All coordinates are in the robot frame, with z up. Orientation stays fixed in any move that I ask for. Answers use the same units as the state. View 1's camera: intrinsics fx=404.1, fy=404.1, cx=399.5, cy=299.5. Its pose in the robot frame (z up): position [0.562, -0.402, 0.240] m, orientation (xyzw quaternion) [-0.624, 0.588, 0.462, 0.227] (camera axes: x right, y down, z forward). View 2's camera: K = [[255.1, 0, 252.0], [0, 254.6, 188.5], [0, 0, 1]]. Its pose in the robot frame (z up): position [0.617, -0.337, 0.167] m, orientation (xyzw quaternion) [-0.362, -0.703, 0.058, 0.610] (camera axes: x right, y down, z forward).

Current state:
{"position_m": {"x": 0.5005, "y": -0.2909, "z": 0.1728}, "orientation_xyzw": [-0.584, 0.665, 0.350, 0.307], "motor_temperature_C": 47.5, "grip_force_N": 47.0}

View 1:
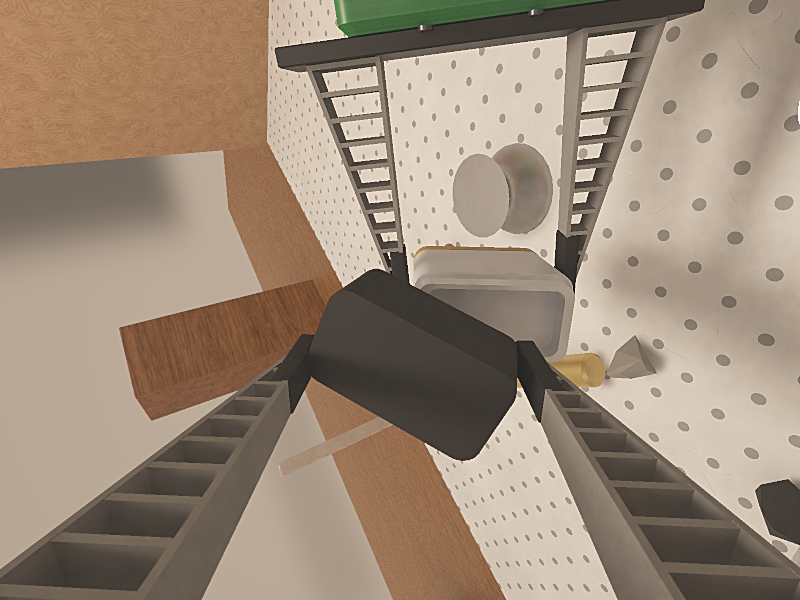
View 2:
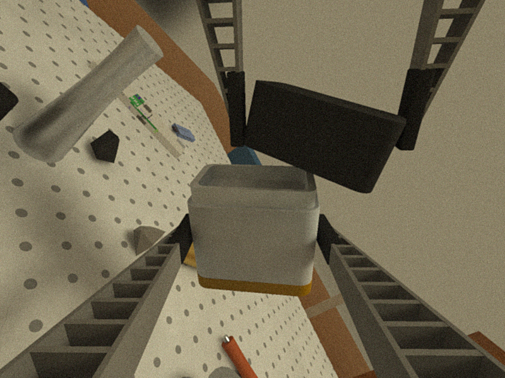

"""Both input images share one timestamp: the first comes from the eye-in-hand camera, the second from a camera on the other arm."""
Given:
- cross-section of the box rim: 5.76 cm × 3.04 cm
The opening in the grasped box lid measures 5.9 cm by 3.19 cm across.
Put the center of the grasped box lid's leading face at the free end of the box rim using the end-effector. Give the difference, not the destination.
{"x": 0.0011, "y": -0.0085, "z": -0.0263}

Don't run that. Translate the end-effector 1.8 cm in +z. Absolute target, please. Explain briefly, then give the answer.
Now at {"x": 0.5005, "y": -0.2909, "z": 0.1728}
Move by {"x": 0.0000, "y": 0.0000, "z": 0.0180}
x: 0.5005 + 0.0000 = 0.5005
y: -0.2909 + 0.0000 = -0.2909
z: 0.1728 + 0.0180 = 0.1908
Answer: {"x": 0.5005, "y": -0.2909, "z": 0.1908}
